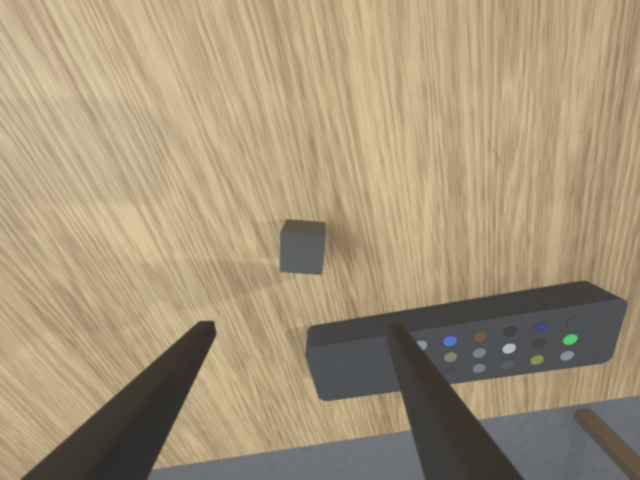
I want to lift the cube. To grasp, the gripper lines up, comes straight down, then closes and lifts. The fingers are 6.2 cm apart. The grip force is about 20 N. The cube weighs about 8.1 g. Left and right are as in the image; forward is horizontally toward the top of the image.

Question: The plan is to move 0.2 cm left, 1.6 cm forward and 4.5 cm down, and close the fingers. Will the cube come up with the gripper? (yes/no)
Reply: yes
